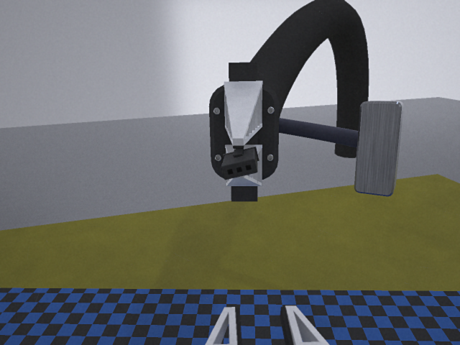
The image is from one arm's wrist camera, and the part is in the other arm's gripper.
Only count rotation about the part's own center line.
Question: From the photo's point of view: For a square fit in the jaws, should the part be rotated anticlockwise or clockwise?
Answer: Clockwise
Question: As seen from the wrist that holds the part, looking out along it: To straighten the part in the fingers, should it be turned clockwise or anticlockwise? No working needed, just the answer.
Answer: Anticlockwise
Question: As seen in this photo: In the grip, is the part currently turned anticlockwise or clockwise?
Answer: Anticlockwise
